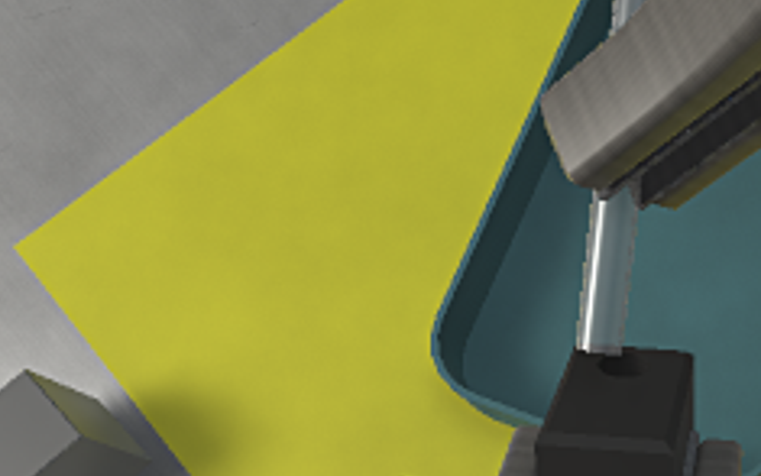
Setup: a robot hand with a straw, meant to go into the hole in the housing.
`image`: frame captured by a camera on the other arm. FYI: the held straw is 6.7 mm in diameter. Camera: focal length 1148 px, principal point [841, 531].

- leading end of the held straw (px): [598, 351]
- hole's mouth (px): [624, 364]
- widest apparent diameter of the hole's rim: 53 px
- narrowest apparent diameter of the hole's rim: 25 px
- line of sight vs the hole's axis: 62°
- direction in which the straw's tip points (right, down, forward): [-0.16, 0.97, 0.19]
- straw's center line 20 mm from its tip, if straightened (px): [593, 221]
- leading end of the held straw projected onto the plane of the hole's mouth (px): [600, 389]
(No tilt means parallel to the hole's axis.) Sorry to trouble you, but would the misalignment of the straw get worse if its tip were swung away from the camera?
No
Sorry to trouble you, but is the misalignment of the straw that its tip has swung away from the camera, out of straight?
No
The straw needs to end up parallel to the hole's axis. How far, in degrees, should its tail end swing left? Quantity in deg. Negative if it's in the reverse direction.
9
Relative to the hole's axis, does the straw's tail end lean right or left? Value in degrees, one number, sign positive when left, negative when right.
-9
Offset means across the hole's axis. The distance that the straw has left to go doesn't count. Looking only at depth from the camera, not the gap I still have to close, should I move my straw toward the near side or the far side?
Toward the far side.
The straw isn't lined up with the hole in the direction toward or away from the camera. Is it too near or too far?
Too near
